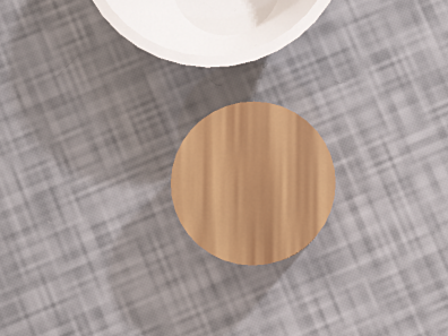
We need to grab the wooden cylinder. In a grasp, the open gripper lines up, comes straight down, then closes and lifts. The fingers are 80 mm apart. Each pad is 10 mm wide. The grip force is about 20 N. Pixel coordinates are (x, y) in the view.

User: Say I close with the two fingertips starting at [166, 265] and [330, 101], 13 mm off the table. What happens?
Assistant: It's held firmly, and lifts cleanly.
